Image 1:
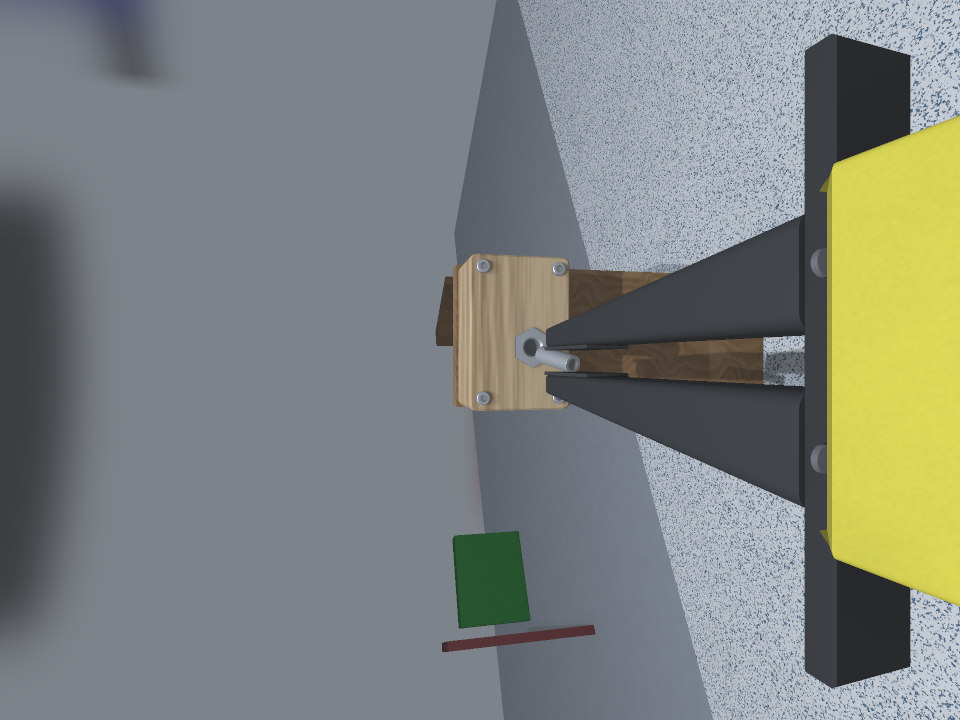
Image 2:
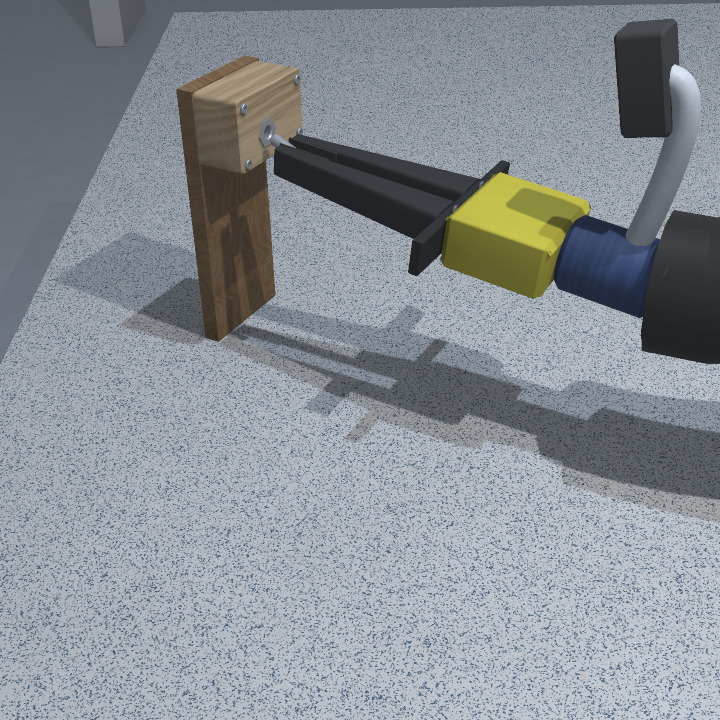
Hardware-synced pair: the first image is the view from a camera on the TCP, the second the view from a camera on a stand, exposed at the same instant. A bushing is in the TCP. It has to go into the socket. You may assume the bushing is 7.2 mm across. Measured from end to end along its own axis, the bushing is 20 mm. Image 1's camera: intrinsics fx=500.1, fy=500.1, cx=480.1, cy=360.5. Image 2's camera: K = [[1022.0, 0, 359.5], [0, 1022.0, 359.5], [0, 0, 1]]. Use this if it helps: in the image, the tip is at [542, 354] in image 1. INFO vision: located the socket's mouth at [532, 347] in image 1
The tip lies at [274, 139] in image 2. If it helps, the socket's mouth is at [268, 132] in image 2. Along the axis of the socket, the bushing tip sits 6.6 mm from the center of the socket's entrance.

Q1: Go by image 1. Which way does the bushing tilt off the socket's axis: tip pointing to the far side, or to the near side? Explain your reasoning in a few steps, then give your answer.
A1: Tip at [542, 354]
20 mm back along its center line: [572, 364]
If it were straight, that would be at [559, 353]
The difference has a component of 13.7 px to the far side
At about 2.47 px/mm, that's 13.7 / 2.47 = 5.5 mm
Its rear end leans asin(5.5 / 20) = 16° that way, so its tip points to the near side
So: Near side

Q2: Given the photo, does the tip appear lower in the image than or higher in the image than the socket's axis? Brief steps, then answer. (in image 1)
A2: Tip at [542, 354], socket at [532, 347]
Gap along the axis ≈ 6.6 mm
Pushed straight in, it lands at [537, 354]
Its miss has a component of 7.4 px toward the bottom of the picture
Scale that way ≈ 2.32 px/mm
Offset = 7.4 / 2.32 = 3.2 mm
So: Lower

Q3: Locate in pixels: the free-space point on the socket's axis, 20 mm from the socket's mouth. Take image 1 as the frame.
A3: [548, 346]

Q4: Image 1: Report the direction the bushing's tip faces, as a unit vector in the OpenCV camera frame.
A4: [-0.47, -0.21, 0.86]

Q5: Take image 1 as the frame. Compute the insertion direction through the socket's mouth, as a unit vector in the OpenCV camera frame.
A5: [-0.20, 0.00, 0.98]

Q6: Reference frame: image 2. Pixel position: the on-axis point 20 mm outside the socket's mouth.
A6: [296, 138]

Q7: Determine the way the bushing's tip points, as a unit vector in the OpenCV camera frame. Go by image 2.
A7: [-0.72, -0.59, 0.37]

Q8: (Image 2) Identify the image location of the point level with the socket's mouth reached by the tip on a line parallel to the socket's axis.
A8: [265, 137]

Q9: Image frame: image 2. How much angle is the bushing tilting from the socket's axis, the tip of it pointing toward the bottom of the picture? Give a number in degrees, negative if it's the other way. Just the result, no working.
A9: -21

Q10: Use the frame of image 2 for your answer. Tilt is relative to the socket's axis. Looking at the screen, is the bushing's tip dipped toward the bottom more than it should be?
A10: No
